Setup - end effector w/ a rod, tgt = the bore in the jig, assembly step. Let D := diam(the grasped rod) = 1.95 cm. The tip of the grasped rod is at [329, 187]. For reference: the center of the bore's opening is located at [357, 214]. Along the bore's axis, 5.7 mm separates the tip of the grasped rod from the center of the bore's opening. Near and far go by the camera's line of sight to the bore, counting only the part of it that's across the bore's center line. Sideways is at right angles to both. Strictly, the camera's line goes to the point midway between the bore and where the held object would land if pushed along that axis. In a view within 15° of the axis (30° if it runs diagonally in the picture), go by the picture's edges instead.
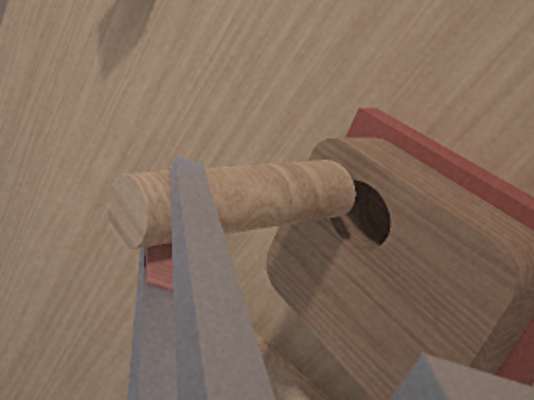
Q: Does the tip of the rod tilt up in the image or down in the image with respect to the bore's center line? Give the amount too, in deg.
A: Up, 1°

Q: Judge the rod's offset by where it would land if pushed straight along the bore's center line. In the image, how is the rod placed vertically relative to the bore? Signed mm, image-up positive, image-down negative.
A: +9.6 mm

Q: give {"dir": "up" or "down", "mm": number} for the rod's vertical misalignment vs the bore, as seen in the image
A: {"dir": "up", "mm": 9.6}

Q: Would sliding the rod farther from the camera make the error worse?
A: Yes

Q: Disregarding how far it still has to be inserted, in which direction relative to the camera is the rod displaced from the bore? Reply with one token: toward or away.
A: away
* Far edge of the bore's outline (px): [329, 216]
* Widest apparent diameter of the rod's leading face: 59 px
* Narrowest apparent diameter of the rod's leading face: 46 px
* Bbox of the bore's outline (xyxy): [328, 179, 390, 249]
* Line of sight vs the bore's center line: 36°
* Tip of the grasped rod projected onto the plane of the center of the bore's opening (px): [340, 187]
